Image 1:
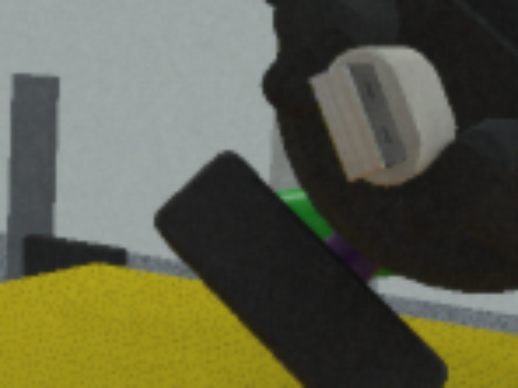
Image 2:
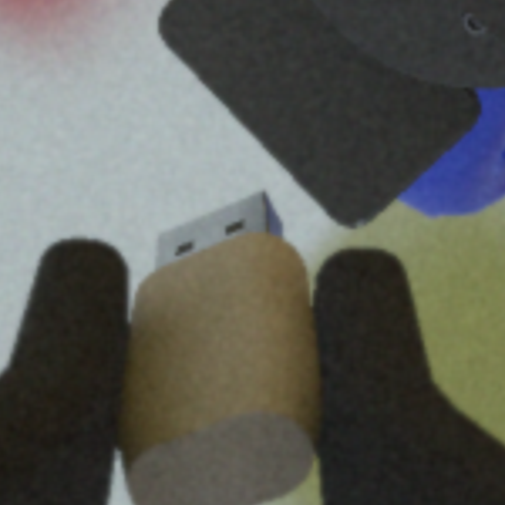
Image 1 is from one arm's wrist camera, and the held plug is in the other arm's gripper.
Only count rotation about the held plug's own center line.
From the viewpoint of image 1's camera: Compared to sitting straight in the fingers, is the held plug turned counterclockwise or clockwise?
Clockwise
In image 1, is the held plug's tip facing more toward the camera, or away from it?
Toward
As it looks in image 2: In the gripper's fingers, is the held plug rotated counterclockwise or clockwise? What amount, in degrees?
27 degrees counterclockwise
